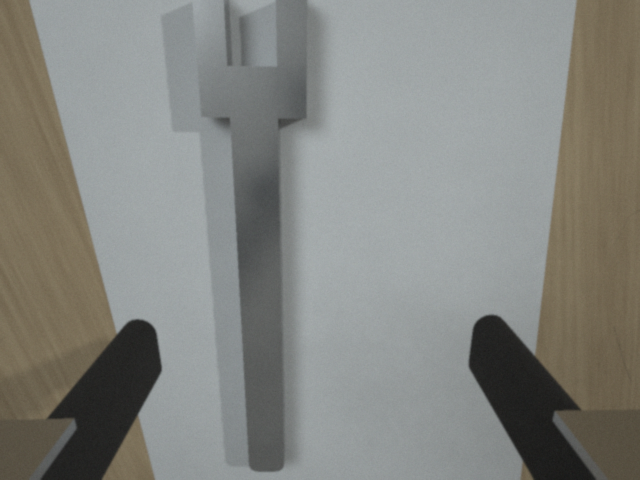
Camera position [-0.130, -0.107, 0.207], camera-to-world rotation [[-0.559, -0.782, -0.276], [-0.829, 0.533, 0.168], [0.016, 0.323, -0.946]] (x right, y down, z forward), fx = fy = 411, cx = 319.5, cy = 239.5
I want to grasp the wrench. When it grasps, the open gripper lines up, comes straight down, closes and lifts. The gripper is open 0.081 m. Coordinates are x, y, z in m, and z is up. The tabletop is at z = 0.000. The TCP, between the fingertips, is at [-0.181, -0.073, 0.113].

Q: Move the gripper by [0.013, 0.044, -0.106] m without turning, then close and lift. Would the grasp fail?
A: No

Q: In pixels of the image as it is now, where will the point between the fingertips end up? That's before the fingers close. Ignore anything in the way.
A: [229, 252]

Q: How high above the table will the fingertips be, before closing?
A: 0.007 m

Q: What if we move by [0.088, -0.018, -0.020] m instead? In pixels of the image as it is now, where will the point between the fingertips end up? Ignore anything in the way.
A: [174, 7]

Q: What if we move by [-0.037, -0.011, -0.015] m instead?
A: [410, 384]
